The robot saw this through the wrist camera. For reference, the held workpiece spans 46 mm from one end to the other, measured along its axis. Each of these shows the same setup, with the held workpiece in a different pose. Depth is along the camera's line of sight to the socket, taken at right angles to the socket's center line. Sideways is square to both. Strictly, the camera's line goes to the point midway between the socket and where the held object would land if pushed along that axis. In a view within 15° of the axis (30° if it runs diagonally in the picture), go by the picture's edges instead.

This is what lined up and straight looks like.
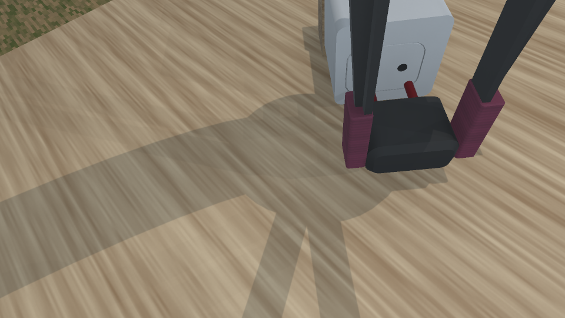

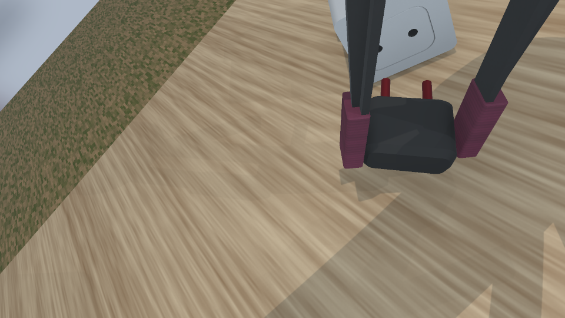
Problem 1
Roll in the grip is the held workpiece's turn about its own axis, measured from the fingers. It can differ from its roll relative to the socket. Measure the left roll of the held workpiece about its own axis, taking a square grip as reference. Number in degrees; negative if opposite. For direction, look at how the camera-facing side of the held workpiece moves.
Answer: 0.5
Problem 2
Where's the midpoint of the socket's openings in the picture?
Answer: (395, 41)
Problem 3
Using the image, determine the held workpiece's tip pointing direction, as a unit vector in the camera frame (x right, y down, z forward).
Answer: [0.17, -0.86, 0.49]

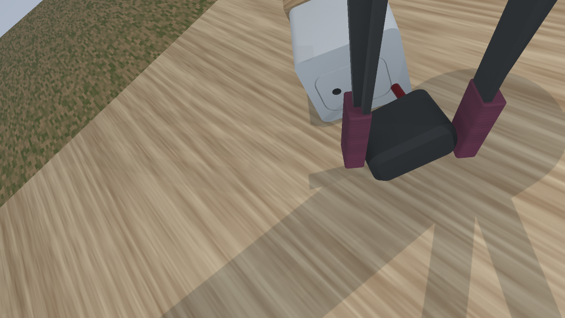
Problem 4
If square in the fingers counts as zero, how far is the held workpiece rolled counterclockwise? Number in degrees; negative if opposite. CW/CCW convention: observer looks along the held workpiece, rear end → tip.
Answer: 21.5
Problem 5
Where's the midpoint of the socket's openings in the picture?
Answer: (353, 85)
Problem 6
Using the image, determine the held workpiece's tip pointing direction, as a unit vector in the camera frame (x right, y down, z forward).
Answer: [-0.17, -0.69, 0.70]

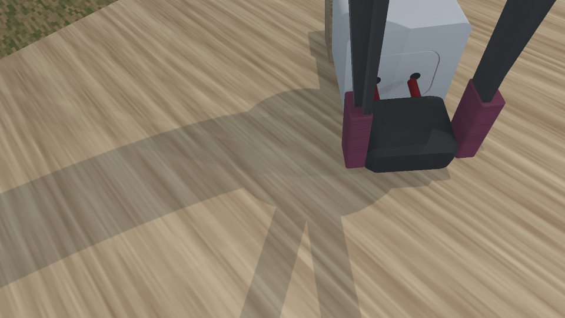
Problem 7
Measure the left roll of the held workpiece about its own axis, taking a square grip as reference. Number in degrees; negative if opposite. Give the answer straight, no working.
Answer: 0.1
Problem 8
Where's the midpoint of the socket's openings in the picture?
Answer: (395, 78)
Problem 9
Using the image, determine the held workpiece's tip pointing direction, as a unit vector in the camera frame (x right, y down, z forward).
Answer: [-0.02, -0.85, 0.53]

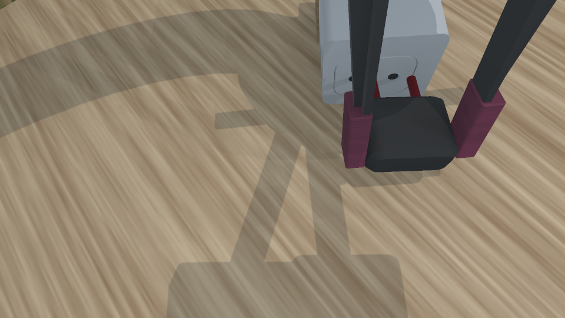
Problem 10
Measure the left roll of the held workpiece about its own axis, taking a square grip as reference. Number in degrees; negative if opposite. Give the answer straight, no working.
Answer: -6.9
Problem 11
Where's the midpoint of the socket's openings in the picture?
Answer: (373, 77)
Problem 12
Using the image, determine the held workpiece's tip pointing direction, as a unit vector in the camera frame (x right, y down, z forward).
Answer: [-0.05, -0.89, 0.45]
